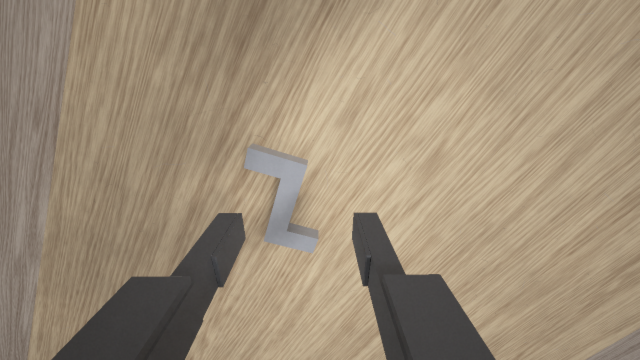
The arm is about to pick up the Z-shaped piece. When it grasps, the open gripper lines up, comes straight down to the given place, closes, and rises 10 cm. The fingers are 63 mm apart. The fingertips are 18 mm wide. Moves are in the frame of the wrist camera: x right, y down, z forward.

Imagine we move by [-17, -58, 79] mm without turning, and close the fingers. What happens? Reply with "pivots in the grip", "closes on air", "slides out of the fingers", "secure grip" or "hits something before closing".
hits something before closing

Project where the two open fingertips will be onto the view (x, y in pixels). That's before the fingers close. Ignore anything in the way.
[254, 146] and [322, 146]

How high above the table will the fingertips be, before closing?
8 mm
